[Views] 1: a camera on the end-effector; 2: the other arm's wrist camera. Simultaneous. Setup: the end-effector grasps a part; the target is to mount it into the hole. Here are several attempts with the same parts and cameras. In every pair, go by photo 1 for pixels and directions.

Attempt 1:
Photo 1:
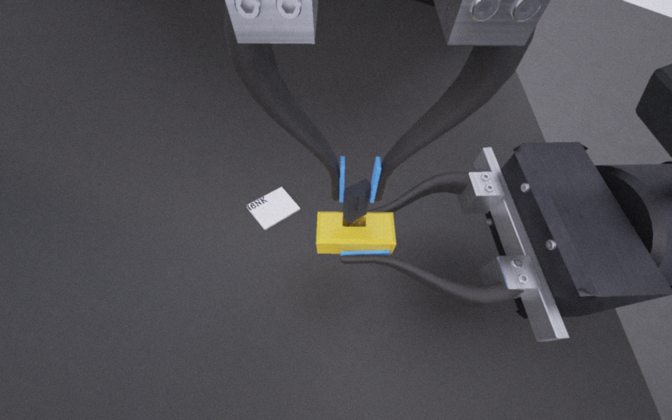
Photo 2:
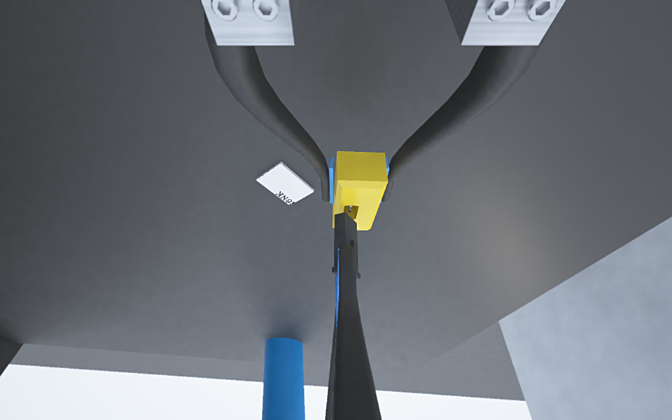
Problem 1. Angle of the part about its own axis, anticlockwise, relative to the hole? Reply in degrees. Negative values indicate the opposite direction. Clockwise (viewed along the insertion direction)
31
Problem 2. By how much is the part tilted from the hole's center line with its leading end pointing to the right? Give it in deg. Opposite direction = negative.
1
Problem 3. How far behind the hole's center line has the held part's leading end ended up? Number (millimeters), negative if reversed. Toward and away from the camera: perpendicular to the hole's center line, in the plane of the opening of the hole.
2.1
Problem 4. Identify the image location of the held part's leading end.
(354, 215)
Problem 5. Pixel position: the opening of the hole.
(354, 221)
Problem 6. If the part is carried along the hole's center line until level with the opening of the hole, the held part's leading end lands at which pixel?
(354, 218)
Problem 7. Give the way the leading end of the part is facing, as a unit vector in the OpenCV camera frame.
[0.01, 0.50, 0.86]
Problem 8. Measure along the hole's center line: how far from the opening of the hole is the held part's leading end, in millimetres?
3.1 mm

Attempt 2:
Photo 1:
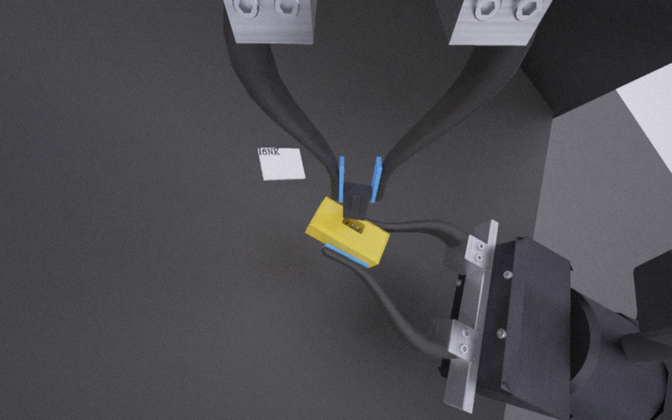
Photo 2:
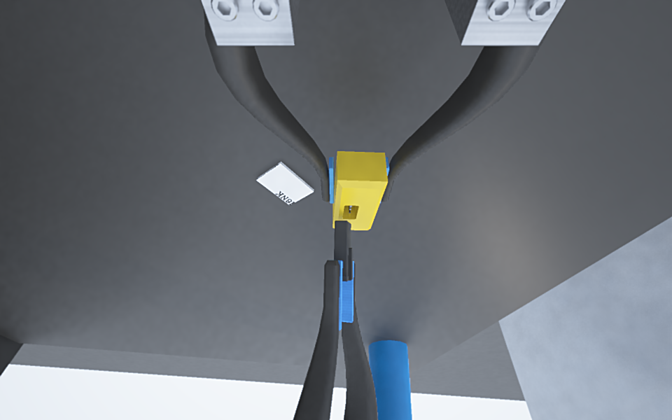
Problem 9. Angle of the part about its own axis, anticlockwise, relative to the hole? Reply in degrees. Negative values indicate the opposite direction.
14
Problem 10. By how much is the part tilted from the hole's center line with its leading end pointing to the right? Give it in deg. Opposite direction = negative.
18
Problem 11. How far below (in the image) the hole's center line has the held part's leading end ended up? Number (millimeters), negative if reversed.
-3.7
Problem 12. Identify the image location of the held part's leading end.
(354, 215)
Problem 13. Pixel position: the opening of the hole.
(353, 223)
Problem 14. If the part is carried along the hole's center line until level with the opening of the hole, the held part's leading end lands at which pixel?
(352, 217)
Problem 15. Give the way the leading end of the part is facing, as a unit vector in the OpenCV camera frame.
[0.00, 0.50, 0.87]
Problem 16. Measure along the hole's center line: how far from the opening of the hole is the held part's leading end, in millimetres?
3.5 mm

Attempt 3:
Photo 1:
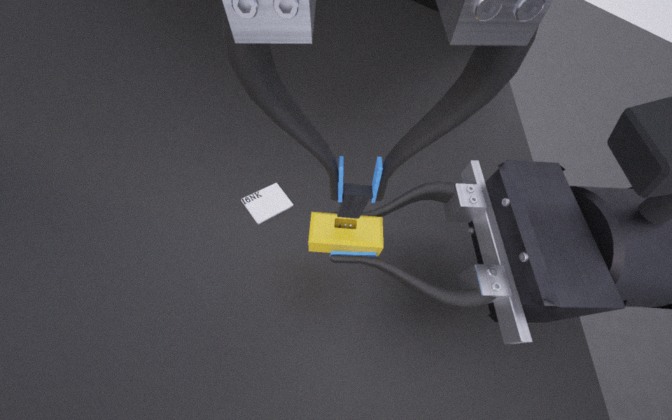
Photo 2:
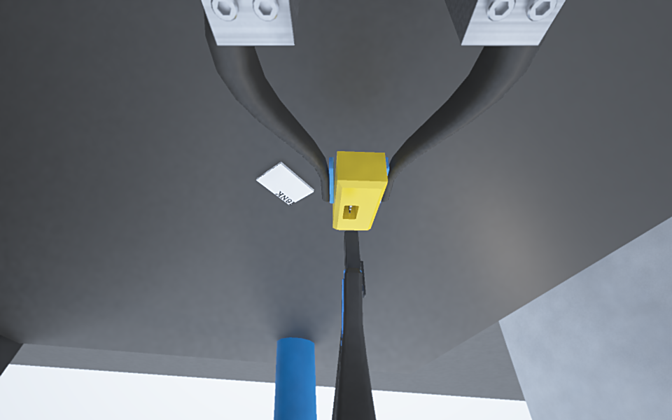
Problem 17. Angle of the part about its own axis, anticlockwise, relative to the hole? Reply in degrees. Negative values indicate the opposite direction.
2
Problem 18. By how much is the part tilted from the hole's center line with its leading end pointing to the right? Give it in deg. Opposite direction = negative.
-5
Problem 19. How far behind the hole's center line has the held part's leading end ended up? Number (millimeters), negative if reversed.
0.2
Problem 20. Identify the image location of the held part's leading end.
(348, 213)
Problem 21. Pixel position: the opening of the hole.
(345, 223)
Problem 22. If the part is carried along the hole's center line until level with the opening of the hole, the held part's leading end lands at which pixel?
(345, 223)
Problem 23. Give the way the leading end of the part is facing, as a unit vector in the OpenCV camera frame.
[-0.16, 0.45, 0.88]
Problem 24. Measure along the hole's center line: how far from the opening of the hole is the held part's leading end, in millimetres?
11.8 mm

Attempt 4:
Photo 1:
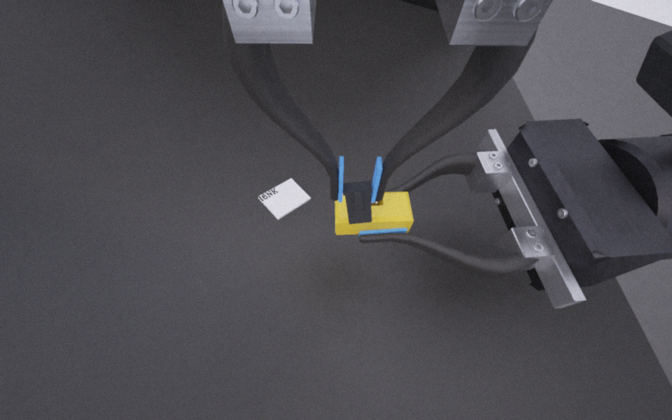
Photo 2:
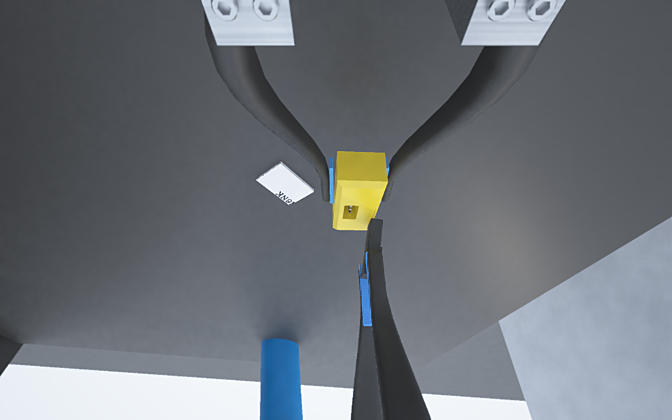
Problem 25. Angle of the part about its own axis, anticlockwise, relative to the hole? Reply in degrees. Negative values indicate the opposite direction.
0
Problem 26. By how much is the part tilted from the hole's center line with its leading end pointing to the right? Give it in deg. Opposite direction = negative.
9
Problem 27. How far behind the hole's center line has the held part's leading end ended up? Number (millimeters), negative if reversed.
-13.5
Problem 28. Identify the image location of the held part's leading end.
(360, 219)
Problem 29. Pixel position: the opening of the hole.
(371, 201)
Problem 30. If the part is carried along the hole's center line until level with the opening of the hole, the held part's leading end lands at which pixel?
(359, 220)
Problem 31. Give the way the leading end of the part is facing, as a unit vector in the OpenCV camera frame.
[0.12, 0.63, 0.76]
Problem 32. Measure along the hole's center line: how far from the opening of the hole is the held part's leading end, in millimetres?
1.2 mm

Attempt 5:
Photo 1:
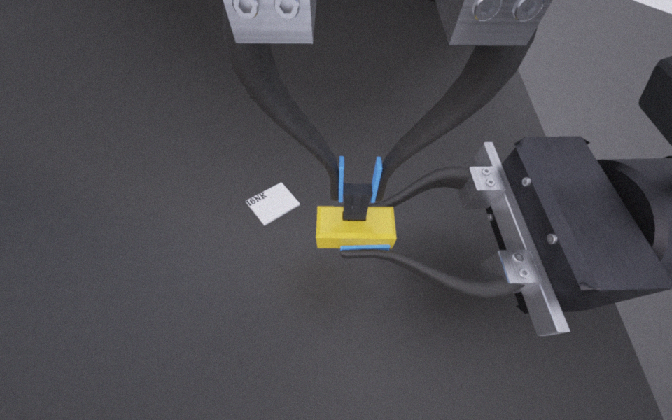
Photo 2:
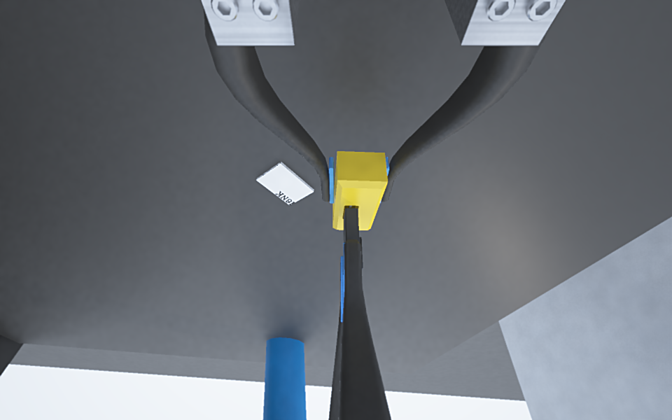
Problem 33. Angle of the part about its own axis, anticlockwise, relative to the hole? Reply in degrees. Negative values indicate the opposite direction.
0
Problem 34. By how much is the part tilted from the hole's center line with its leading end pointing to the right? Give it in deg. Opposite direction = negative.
0
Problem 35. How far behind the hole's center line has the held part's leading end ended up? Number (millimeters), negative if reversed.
0.0
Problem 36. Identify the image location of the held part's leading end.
(354, 215)
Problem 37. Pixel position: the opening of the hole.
(354, 215)
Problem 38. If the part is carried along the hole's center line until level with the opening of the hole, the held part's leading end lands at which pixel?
(354, 215)
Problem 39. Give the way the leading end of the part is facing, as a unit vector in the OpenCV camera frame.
[0.00, 0.50, 0.87]
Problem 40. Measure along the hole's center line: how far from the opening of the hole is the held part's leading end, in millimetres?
0.8 mm

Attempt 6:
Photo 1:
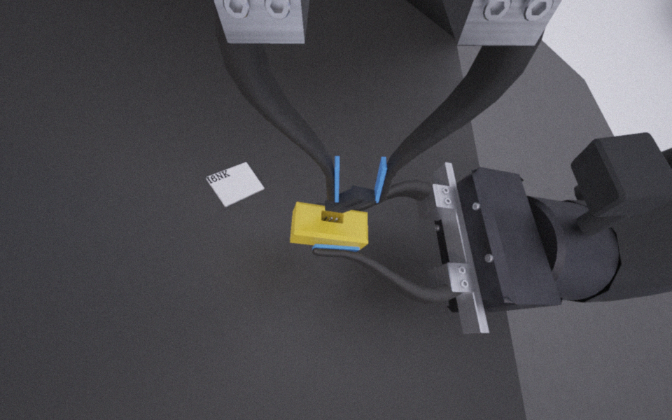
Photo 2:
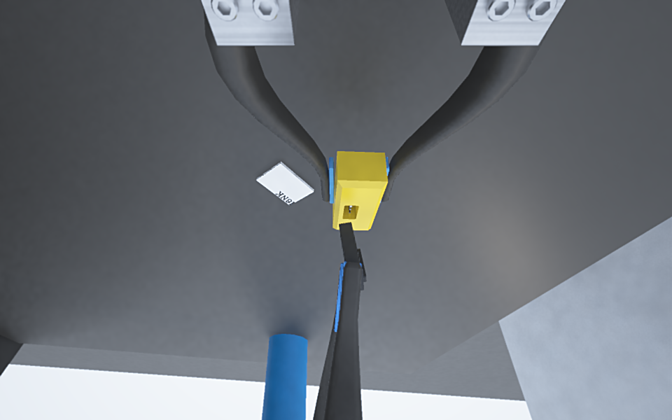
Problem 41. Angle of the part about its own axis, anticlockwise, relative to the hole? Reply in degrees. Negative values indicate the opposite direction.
8
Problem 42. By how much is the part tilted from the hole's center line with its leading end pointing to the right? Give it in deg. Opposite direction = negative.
-19
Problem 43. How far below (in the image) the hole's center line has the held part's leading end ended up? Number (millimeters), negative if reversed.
-1.9
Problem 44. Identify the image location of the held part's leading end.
(333, 207)
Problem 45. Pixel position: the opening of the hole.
(332, 217)
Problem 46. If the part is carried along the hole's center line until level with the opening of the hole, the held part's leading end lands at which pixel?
(329, 213)
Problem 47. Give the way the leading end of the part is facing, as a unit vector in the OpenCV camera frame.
[-0.59, 0.24, 0.77]
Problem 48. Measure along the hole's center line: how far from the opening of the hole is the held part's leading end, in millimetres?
8.5 mm
